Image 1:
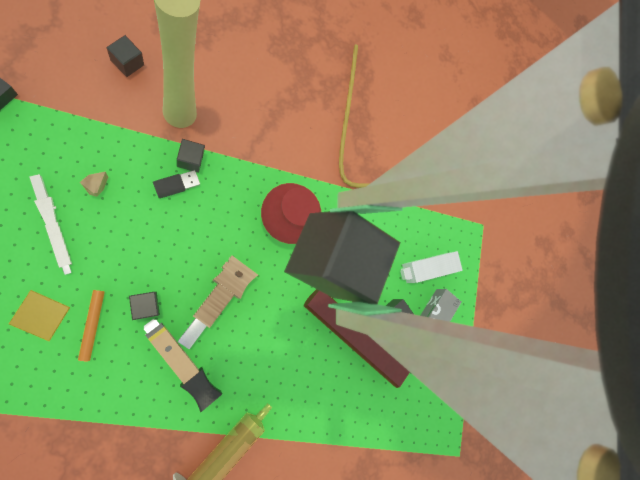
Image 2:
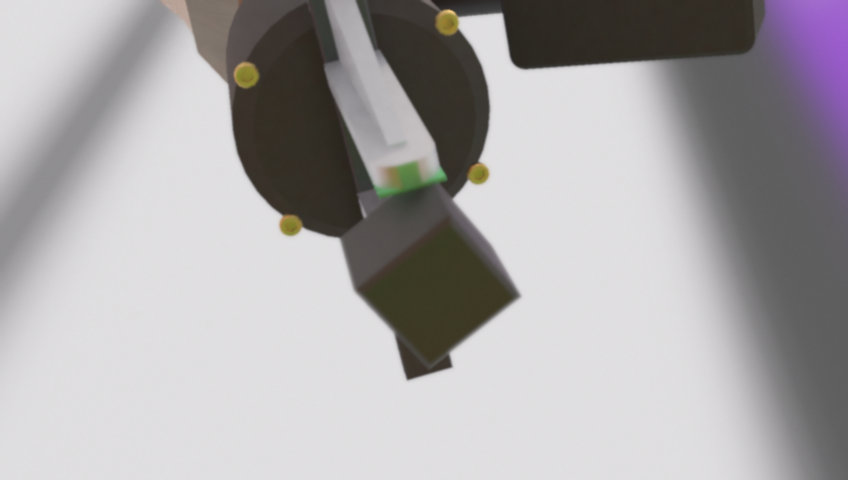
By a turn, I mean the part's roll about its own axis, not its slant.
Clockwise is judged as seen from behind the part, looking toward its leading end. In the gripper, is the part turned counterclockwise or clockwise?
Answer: Clockwise
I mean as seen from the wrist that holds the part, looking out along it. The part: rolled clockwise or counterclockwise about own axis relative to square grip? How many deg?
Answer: Clockwise, 26 degrees
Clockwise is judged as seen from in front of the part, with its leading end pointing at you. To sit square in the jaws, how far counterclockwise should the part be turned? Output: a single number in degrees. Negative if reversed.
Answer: -26
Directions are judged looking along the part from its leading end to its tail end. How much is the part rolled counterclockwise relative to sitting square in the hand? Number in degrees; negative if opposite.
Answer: +26
